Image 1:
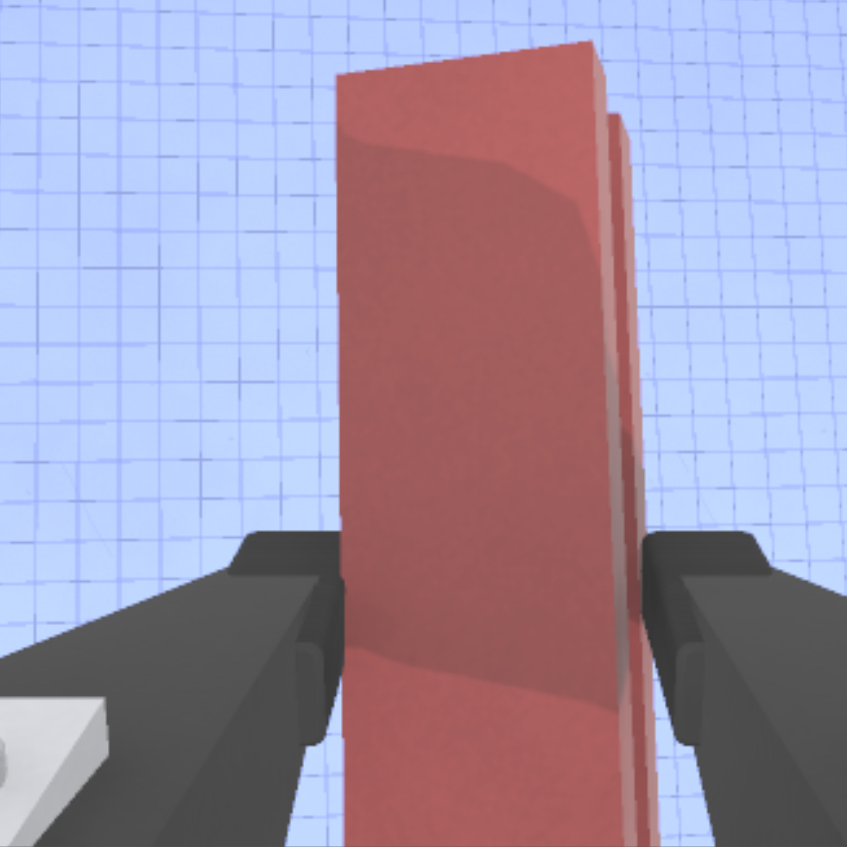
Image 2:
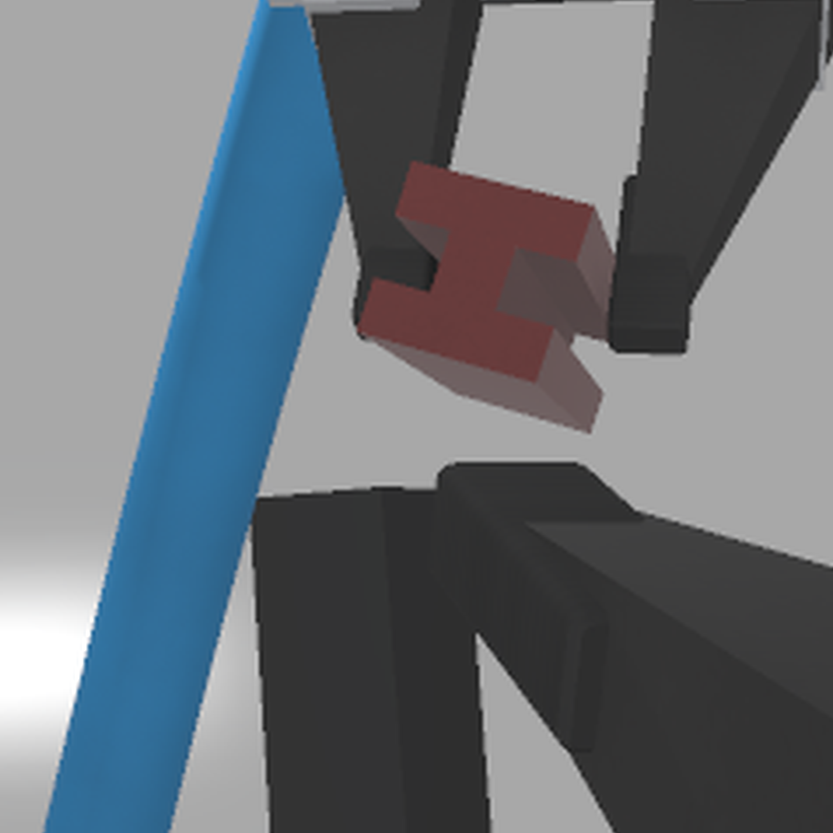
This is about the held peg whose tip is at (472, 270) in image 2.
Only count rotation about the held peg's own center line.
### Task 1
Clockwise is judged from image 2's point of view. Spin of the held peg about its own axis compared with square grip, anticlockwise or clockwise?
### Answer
clockwise
